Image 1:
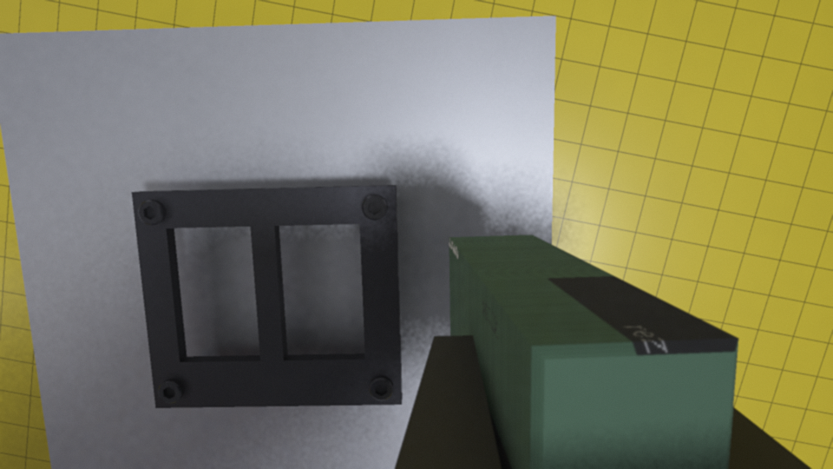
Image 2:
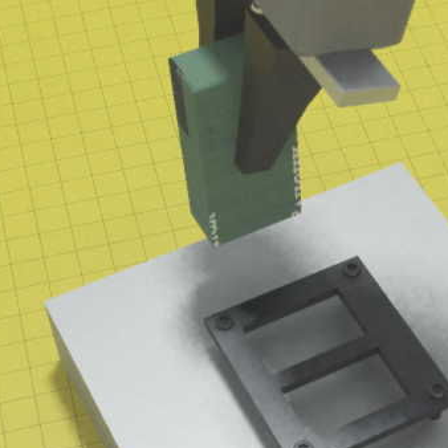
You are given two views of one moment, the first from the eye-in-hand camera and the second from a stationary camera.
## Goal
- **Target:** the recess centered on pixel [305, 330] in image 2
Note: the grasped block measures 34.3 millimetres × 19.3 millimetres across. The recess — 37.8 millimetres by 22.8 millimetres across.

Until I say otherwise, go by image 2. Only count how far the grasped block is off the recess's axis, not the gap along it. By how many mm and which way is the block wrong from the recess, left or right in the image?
18.7 mm left
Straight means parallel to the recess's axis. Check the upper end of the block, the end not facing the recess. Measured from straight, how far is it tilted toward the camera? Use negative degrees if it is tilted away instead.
-3°
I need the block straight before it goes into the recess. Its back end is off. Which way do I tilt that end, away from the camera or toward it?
Toward the camera.
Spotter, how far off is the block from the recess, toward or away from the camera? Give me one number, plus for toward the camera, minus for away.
-39.6 mm
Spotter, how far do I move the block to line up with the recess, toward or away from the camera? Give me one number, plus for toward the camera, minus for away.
+39.6 mm
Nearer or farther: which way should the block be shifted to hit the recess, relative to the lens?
Nearer
